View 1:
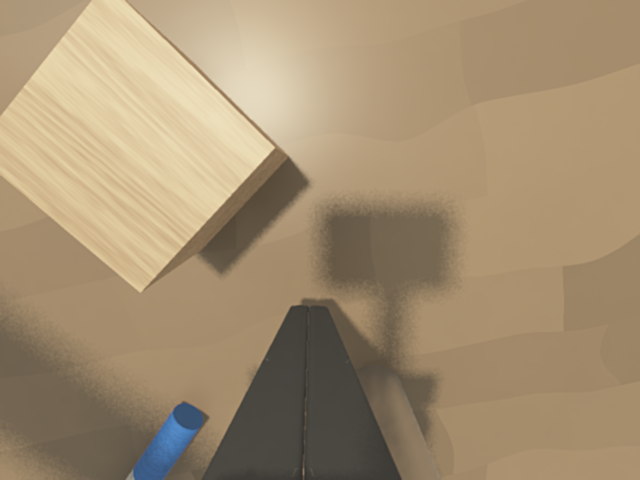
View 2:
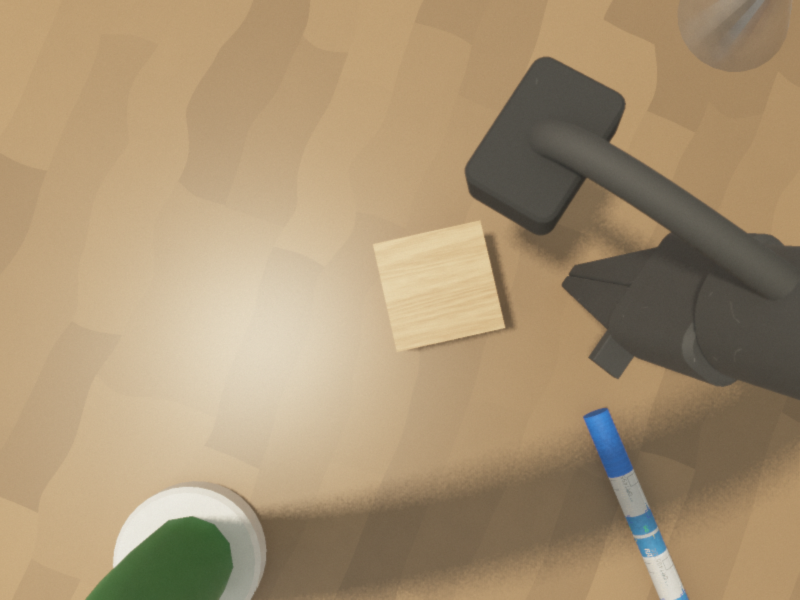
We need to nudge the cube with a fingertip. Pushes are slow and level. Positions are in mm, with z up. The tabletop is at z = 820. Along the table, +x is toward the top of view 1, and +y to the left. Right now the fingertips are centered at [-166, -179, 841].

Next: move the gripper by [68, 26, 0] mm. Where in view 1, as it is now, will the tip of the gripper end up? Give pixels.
[243, 150]

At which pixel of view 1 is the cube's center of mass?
[166, 154]

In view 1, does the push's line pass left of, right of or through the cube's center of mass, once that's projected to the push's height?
Right of it

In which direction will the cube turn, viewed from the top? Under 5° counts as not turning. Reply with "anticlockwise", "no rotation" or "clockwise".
anticlockwise

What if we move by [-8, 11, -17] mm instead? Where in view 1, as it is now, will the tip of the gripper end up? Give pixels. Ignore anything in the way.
[287, 313]

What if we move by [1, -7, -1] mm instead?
[325, 308]
